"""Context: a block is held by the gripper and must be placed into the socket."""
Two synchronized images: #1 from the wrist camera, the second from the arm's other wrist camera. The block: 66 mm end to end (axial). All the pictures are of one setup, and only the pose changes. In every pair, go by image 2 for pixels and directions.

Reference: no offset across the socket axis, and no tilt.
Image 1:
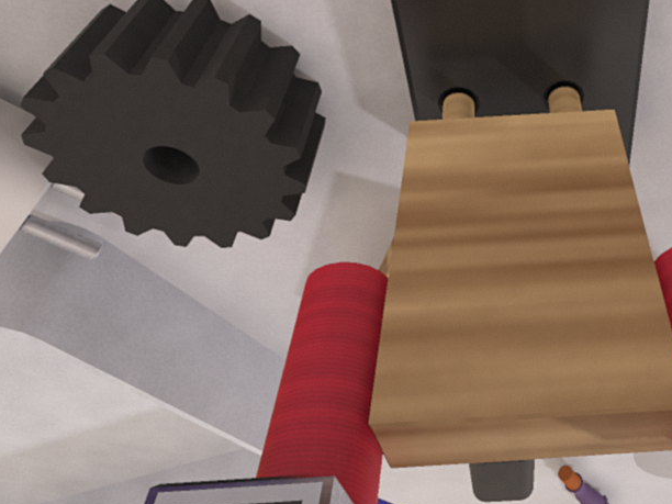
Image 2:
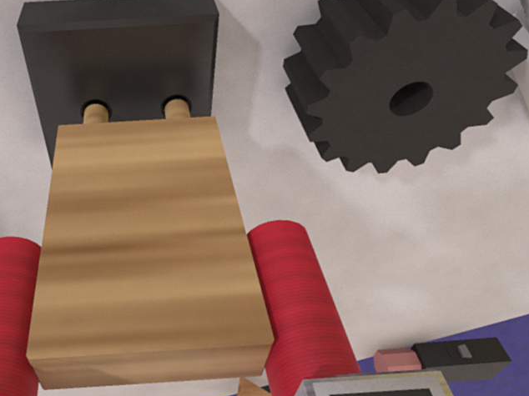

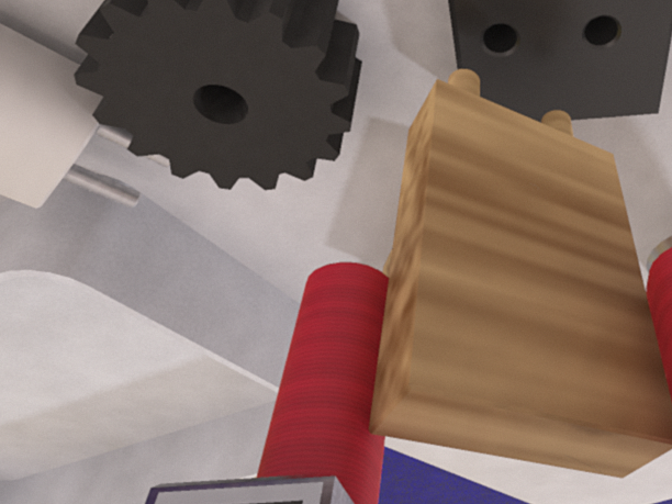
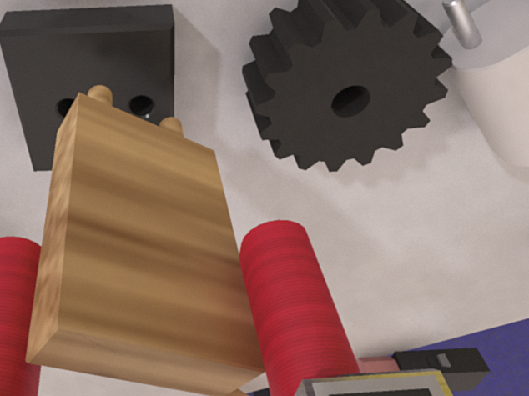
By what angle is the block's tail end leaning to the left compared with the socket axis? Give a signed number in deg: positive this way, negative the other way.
-2
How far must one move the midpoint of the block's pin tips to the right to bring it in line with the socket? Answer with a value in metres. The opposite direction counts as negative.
-0.008
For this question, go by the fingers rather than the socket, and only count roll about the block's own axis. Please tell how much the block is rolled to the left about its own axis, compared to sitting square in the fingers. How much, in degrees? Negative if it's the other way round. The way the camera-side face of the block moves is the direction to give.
-32

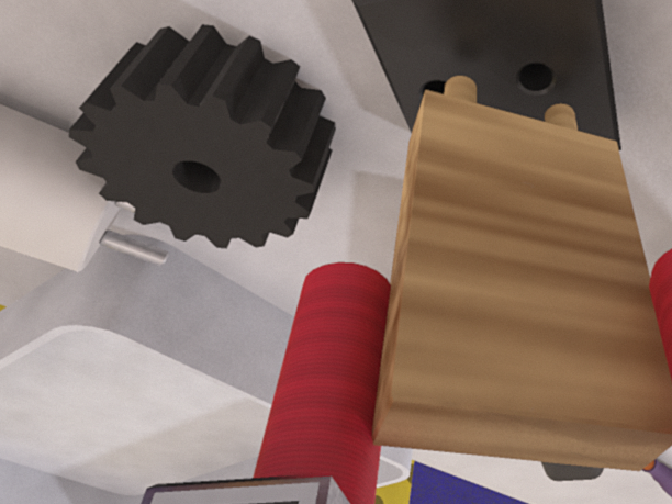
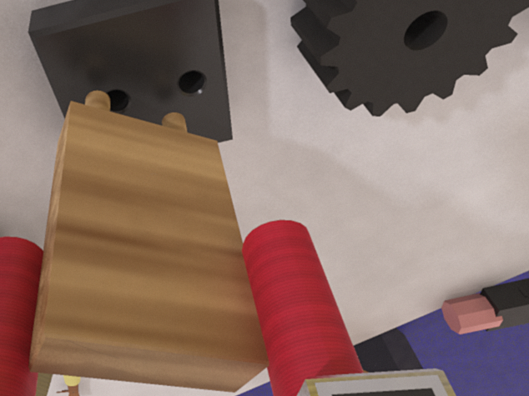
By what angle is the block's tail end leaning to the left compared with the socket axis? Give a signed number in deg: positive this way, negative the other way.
3
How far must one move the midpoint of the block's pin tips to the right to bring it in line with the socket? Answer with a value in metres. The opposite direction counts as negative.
0.005
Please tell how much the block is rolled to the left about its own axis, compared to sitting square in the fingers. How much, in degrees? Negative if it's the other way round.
-23

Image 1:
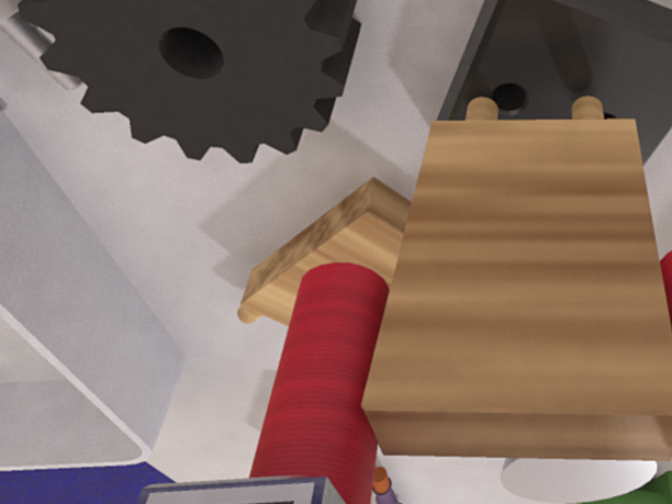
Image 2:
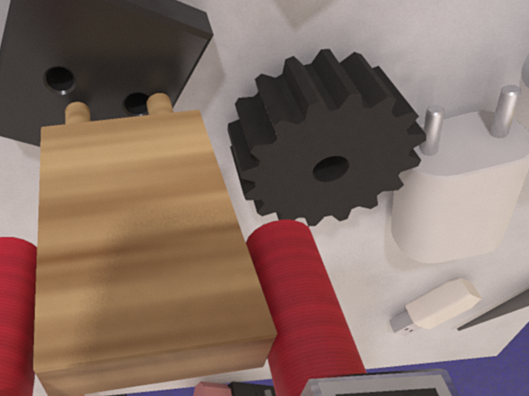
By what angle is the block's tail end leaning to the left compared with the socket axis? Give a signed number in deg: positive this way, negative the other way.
-5
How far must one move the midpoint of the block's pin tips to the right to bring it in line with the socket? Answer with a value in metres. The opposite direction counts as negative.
-0.005
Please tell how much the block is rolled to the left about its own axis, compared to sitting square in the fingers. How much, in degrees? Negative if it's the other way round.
0

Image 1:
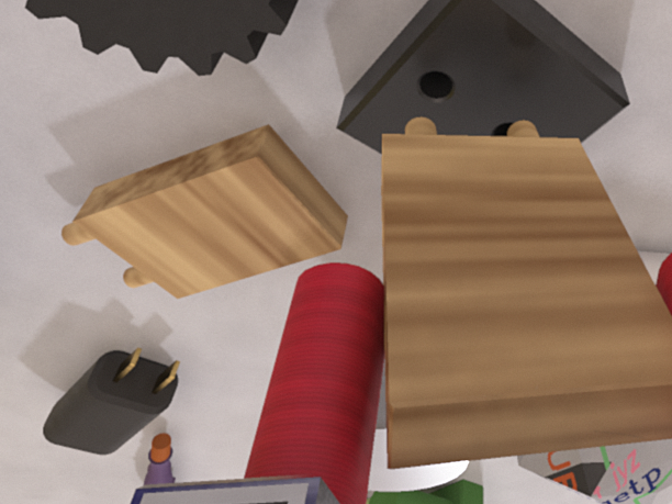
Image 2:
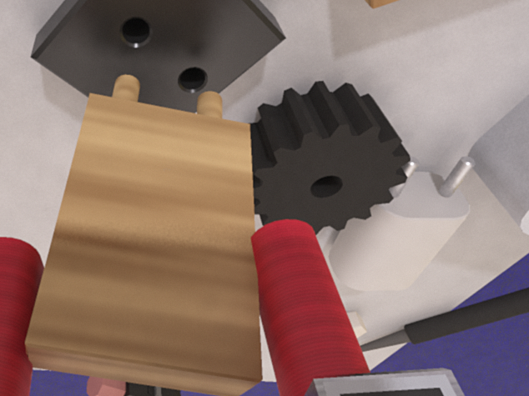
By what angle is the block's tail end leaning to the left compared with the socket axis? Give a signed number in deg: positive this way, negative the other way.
9
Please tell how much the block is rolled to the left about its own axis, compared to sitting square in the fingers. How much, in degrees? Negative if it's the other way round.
-11

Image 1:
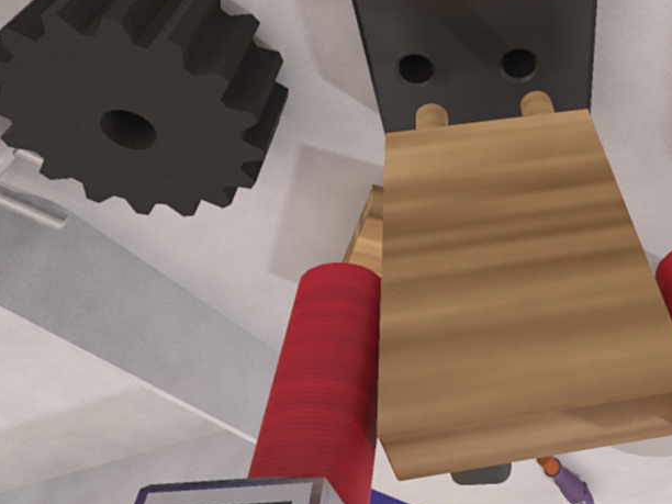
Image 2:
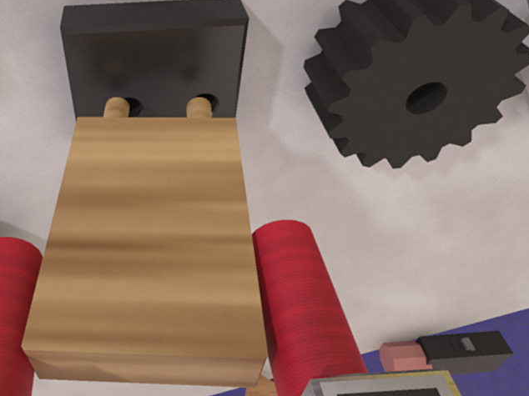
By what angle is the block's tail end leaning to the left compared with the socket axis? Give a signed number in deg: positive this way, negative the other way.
6
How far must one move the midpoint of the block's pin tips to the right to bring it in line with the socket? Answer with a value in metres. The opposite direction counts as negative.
0.002
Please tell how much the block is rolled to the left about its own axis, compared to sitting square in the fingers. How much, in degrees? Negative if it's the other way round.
0
